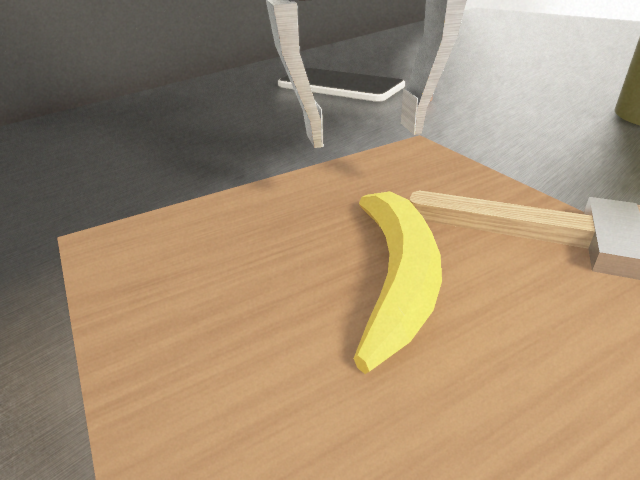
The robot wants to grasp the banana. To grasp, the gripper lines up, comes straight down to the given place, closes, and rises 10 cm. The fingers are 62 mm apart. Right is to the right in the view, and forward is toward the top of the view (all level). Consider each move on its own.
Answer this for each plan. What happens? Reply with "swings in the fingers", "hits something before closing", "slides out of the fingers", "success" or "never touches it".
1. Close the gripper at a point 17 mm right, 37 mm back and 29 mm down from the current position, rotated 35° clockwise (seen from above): slides out of the fingers
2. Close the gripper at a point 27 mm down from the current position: never touches it
